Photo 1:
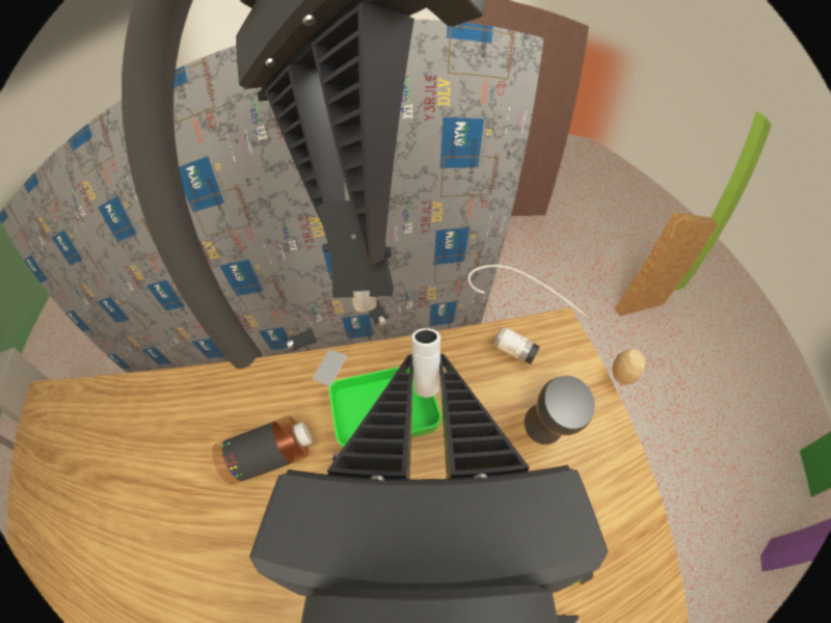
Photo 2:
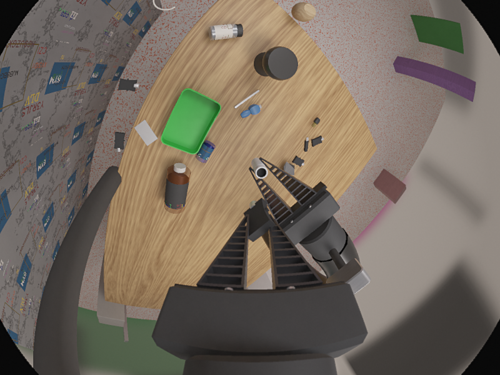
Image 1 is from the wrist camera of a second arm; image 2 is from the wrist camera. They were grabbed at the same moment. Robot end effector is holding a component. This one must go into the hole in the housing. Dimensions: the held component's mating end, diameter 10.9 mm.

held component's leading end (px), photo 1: [365, 305]
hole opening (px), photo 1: [425, 336]
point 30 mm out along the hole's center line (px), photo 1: [425, 287]
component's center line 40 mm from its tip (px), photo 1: [354, 221]
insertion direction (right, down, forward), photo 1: [0.03, 0.84, 0.54]
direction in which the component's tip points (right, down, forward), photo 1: [0.03, 0.84, 0.54]
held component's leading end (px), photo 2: [254, 204]
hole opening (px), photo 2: [261, 172]
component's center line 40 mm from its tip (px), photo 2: [259, 225]
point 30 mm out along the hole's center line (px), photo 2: [266, 182]
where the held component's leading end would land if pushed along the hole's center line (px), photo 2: [251, 193]
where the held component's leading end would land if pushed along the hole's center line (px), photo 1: [372, 350]

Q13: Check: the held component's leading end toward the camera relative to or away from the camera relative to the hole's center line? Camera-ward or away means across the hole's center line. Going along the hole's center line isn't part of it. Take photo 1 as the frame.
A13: toward

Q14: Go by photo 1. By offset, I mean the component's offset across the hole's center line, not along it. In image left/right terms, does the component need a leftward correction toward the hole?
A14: No

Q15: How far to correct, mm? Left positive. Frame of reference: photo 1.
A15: -29.1 mm
